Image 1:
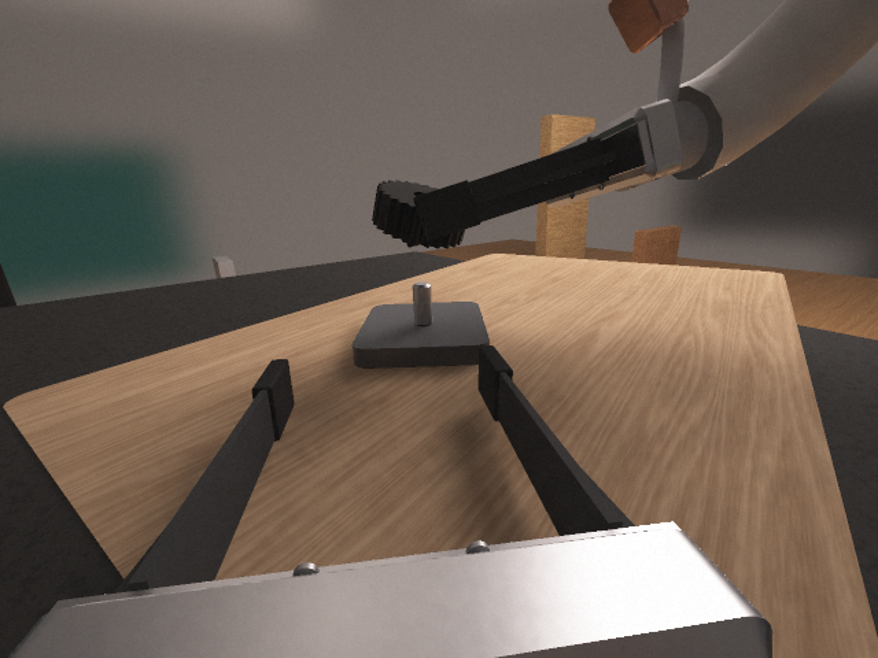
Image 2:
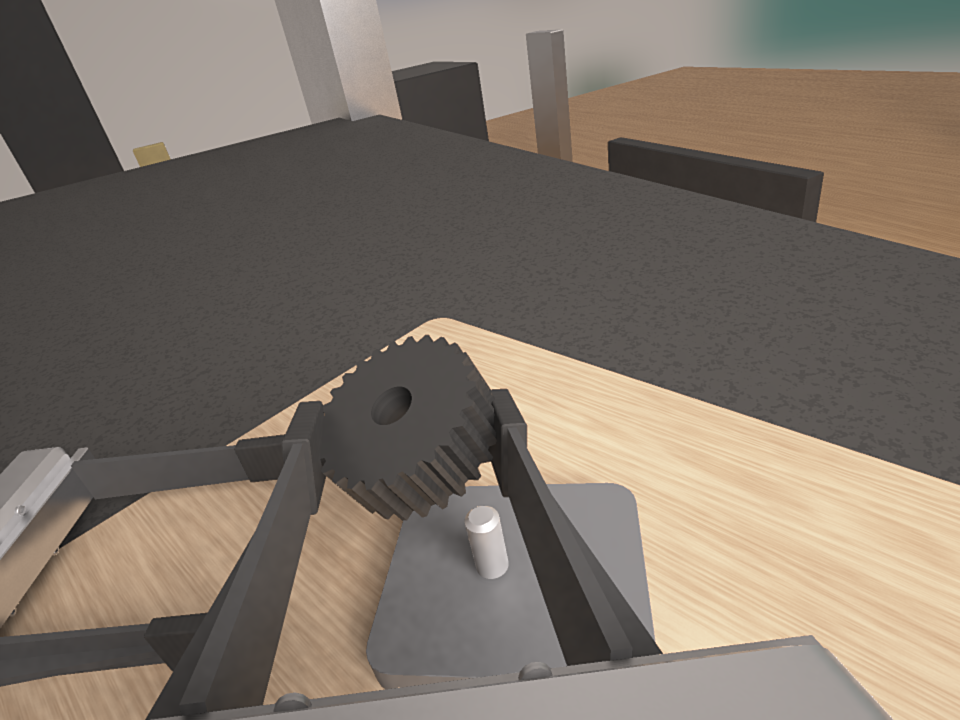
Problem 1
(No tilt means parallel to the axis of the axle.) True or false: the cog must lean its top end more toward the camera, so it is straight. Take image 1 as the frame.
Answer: False

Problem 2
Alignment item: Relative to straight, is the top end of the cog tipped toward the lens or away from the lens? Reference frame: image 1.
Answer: The top end is tipped 13.9° toward the lens.

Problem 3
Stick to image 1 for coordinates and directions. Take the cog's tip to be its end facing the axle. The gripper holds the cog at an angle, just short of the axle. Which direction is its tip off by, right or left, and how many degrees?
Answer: Left, 15.3 degrees

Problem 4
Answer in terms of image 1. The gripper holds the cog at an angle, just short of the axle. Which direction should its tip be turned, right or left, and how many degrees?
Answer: Right, 15.3 degrees

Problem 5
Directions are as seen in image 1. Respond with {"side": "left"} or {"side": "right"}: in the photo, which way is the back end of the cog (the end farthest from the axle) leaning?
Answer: {"side": "right"}

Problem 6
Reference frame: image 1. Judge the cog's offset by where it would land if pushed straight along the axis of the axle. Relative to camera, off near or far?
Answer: Near

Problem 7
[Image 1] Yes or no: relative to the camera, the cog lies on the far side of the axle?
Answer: No
